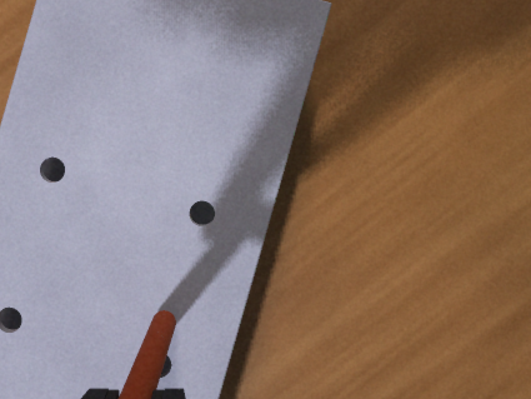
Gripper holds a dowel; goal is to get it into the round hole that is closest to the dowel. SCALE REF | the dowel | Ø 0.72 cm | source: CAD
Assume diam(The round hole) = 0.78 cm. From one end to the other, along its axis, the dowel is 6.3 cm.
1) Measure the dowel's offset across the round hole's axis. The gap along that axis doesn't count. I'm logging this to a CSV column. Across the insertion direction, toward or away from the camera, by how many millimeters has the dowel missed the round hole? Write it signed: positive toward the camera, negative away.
13.7
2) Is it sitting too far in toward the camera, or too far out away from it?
Too far in toward the camera
